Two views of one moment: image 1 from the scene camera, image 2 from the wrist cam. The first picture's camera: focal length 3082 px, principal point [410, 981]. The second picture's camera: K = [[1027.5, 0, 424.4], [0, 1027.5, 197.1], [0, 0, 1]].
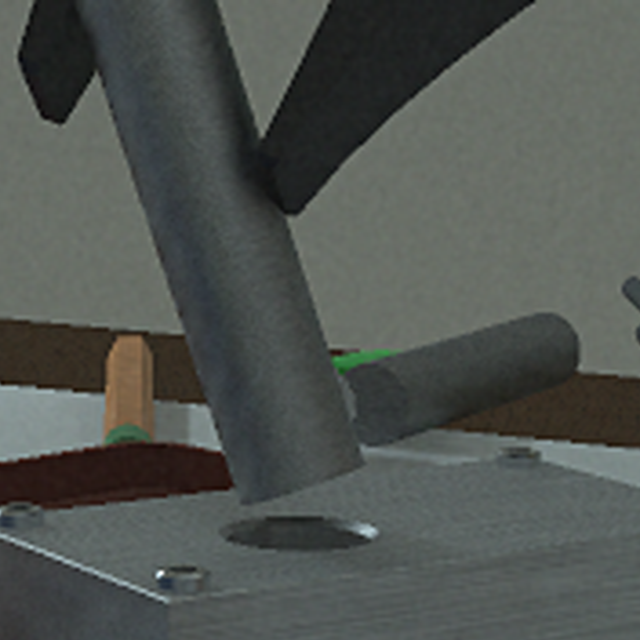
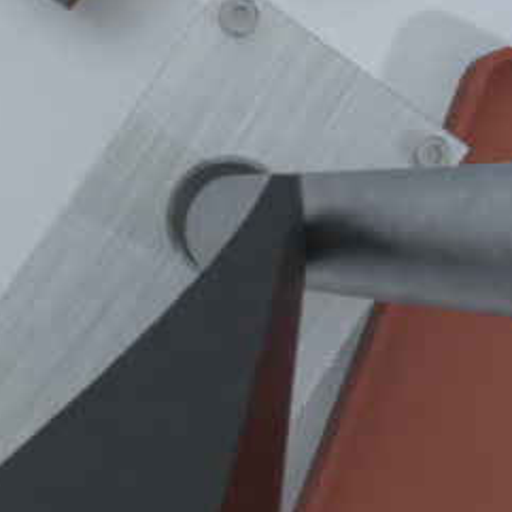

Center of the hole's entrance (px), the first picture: [299, 533]
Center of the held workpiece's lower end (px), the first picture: [303, 485]
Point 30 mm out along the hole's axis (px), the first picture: [301, 306]
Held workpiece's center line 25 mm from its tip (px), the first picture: [243, 302]
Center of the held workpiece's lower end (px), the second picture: [235, 227]
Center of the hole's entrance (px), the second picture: [230, 218]
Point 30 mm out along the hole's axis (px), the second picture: [252, 224]
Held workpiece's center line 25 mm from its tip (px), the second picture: [311, 231]
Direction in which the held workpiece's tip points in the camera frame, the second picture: [-0.60, 0.00, 0.80]
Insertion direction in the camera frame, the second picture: [-0.29, -0.01, 0.96]
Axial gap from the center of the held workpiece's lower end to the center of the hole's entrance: 0.0062 m
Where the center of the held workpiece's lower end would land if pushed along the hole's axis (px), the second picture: [231, 226]
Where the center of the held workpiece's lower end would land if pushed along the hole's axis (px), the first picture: [302, 531]
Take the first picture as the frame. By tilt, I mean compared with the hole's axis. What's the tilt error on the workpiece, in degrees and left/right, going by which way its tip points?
18.8° right
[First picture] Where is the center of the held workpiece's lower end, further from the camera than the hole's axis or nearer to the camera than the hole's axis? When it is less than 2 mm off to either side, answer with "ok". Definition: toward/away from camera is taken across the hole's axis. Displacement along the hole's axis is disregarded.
ok
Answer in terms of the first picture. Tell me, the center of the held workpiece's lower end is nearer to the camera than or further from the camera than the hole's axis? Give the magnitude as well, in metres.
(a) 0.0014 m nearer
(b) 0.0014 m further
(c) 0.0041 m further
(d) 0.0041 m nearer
b
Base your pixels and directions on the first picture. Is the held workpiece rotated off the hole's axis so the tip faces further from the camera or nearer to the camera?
Nearer
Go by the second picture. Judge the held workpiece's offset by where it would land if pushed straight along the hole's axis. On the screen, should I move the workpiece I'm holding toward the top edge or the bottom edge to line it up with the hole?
top
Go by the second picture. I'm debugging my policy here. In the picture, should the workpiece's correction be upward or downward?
Upward
